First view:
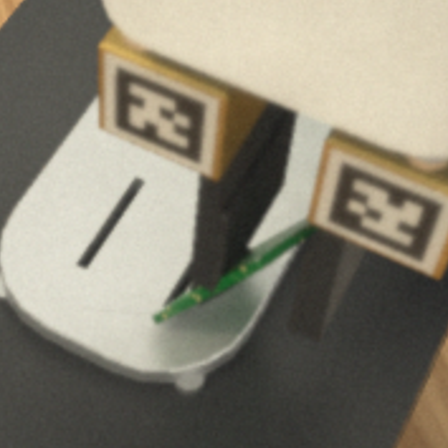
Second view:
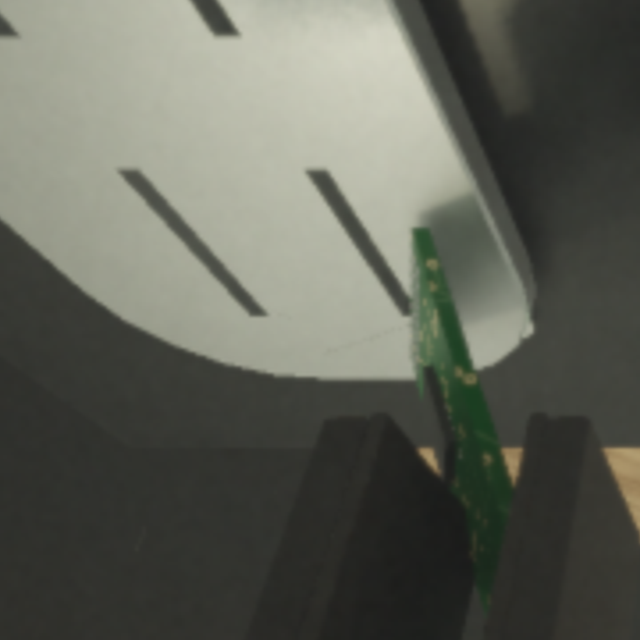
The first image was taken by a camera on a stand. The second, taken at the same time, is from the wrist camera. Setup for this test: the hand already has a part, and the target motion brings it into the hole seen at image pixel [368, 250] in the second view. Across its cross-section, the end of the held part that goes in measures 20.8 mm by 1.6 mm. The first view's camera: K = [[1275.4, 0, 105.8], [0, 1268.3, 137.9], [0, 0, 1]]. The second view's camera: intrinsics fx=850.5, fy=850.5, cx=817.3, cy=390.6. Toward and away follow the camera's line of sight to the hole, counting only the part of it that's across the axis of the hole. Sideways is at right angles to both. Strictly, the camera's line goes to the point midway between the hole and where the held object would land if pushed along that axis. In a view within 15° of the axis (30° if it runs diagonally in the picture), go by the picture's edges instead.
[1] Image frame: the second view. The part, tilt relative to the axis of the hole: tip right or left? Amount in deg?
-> 24 degrees left
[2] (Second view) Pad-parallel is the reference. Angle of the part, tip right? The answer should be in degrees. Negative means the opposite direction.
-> -25
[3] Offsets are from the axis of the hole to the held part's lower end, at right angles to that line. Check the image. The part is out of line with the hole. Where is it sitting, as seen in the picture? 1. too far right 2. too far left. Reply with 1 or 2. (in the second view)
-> 1
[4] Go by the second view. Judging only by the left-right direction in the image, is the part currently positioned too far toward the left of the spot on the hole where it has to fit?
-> No
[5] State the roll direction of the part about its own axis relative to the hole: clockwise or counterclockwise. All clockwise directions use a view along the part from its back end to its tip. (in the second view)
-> clockwise
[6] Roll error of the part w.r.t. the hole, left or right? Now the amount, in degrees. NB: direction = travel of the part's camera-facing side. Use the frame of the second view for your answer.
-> 22 degrees right
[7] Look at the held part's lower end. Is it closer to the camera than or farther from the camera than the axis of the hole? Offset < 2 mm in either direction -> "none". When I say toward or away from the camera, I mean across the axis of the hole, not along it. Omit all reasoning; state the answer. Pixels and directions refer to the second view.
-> farther
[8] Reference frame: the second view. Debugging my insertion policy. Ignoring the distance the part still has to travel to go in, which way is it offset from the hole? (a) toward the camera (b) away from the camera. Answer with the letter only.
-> b
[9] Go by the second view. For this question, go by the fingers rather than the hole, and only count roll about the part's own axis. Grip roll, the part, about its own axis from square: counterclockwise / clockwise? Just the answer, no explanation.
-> clockwise
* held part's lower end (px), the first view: x=199, y=288
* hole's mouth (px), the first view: x=196, y=261
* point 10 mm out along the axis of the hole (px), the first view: x=199, y=230
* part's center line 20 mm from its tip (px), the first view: x=251, y=260
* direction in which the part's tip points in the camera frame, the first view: [-0.33, 0.32, 0.89]
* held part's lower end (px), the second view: x=418, y=298
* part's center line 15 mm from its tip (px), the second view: x=454, y=415
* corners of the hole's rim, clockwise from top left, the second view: x=303, y=169, x=327, y=169, x=421, y=315, x=402, y=315
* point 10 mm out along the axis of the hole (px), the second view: x=338, y=331
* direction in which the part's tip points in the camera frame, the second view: [-0.43, -0.80, 0.42]
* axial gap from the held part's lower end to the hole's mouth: 1.7 mm
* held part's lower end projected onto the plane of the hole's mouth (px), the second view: x=422, y=285
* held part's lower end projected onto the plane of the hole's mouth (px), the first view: x=199, y=293
